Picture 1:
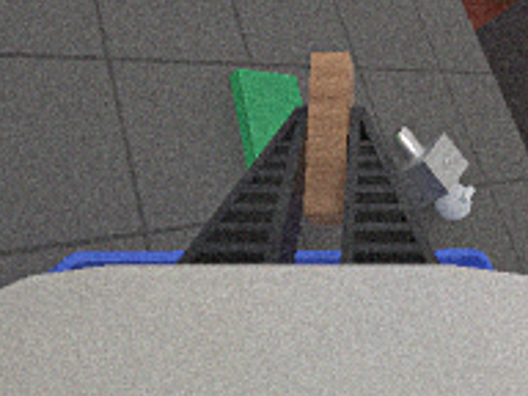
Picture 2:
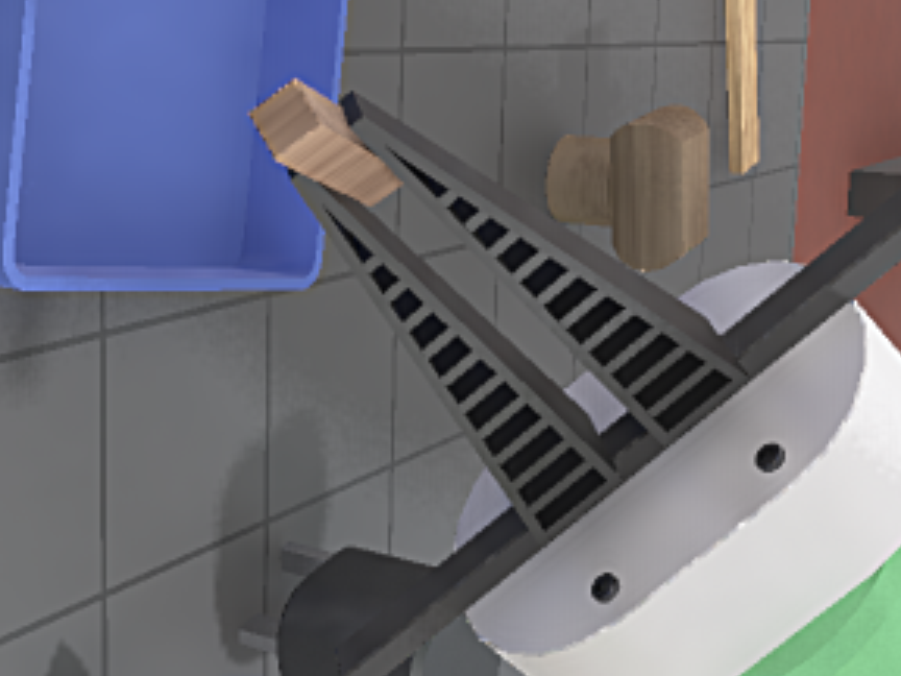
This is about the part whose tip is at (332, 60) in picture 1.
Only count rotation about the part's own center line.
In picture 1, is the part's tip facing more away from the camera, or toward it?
Away

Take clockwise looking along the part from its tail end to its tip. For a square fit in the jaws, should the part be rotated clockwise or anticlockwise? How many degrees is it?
Clockwise, 5.8 deg
